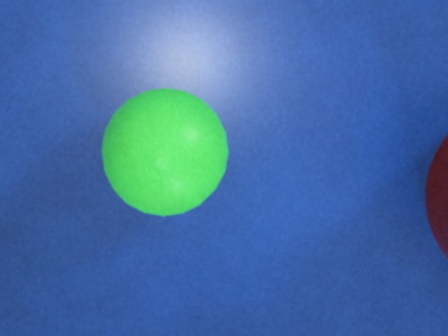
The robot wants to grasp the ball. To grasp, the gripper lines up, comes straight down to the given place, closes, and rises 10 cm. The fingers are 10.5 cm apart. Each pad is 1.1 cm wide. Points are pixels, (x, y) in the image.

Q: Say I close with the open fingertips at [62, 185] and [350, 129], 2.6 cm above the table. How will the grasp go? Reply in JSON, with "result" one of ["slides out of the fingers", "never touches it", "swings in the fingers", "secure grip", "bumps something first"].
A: {"result": "secure grip"}
